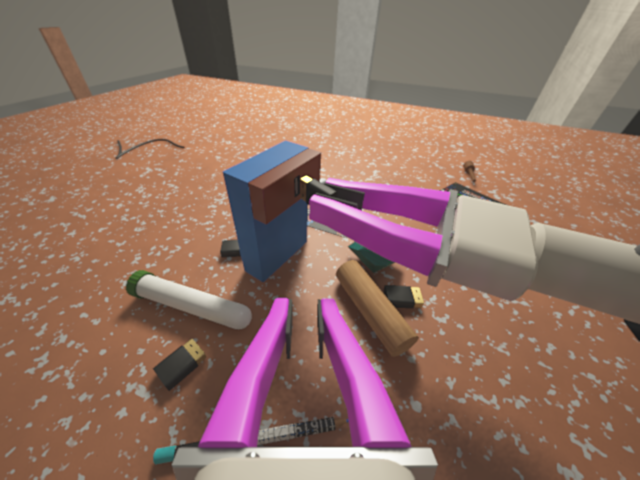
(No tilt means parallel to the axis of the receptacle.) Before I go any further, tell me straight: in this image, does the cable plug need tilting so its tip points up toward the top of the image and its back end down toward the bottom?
No
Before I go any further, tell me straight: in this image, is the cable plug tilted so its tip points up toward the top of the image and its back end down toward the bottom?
Yes
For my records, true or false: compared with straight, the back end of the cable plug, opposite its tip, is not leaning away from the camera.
True
